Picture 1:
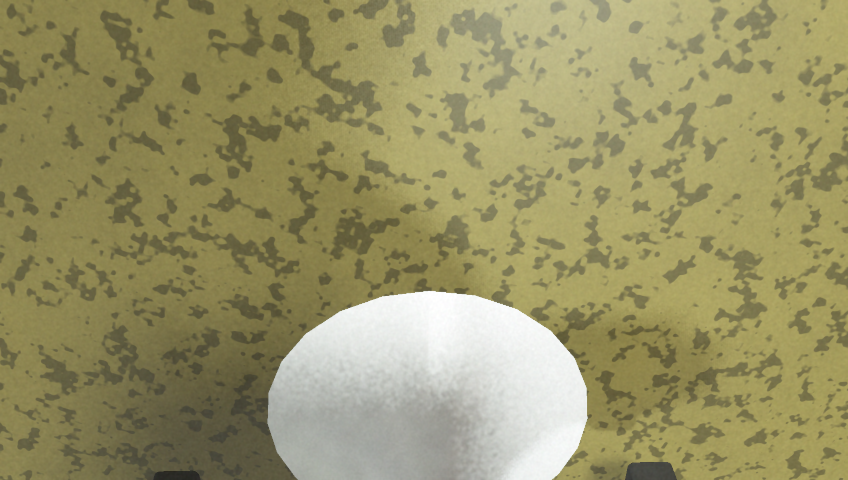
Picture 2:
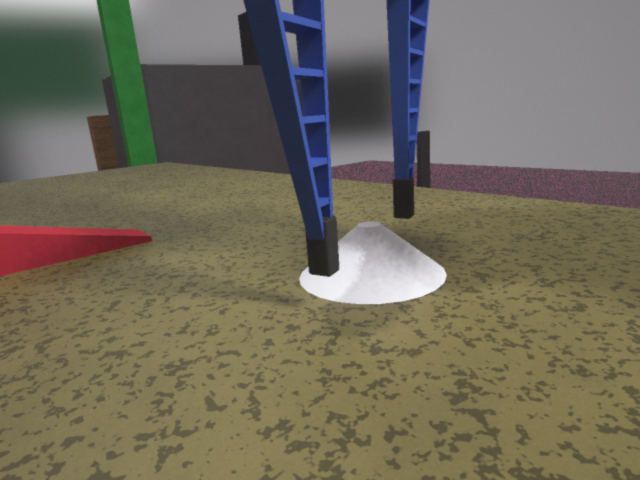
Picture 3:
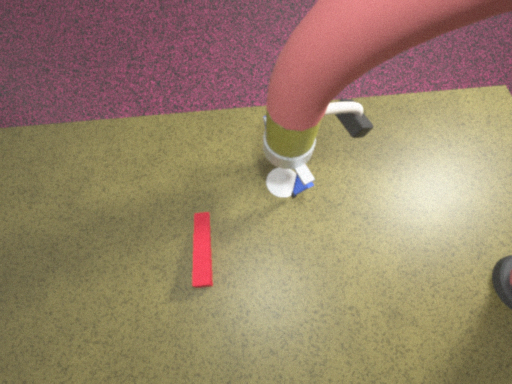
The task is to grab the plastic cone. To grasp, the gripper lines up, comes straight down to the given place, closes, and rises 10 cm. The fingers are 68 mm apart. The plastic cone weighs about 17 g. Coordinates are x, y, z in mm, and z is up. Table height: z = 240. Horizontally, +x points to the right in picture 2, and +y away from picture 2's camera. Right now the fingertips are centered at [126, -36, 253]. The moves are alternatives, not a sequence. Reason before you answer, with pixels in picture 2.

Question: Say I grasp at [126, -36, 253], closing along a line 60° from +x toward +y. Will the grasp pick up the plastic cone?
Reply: Open fingertips: [329, 268] and [401, 218]
Their height above the table: 13 mm
Way in: clear.
The fingers overlap it by 7 mm from their tips.
They meet a corner or a slope.
That's too steep for friction to hold.
Answer: No.

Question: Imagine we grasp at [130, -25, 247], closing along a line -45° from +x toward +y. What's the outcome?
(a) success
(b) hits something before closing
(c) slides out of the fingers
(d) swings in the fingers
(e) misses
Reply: Open fingertips: [319, 234] and [452, 260]
Their height above the table: 7 mm
Way in: clear.
The fingers overlap it by 8 mm from their tips.
They meet a corner or a slope.
That's too steep for friction to hold.
Answer: c
